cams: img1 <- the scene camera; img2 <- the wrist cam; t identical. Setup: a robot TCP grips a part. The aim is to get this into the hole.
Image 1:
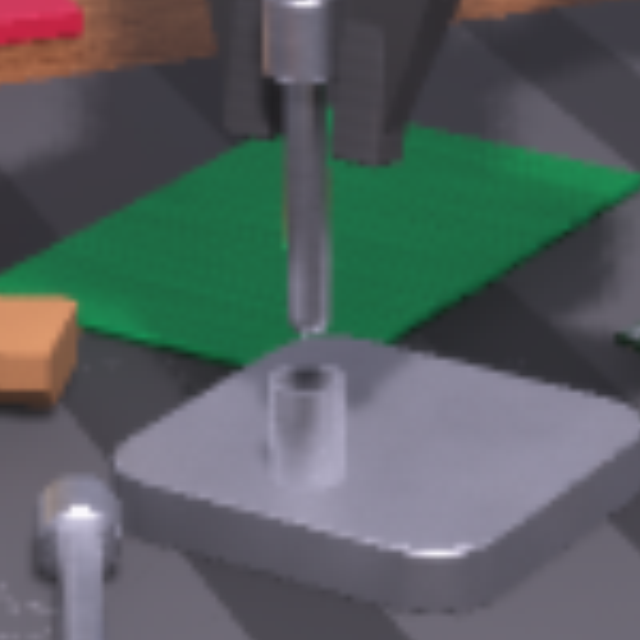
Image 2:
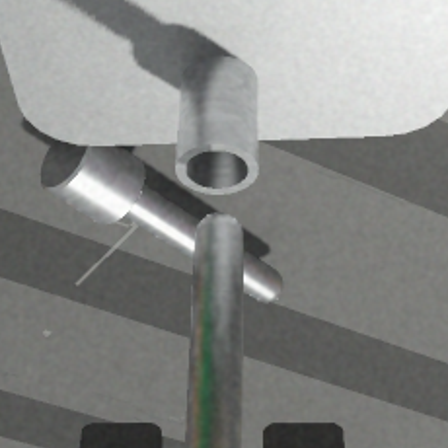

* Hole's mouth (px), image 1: (306, 379)
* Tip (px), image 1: (309, 334)
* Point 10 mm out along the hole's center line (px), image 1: (305, 310)
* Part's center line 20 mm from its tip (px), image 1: (306, 194)
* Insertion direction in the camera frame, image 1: [0.01, 0.95, 0.31]
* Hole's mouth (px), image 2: (216, 169)
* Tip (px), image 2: (219, 216)
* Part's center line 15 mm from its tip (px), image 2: (216, 338)
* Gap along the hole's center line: 6.6 mm
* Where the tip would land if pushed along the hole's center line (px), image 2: (221, 169)
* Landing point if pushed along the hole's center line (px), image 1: (310, 379)
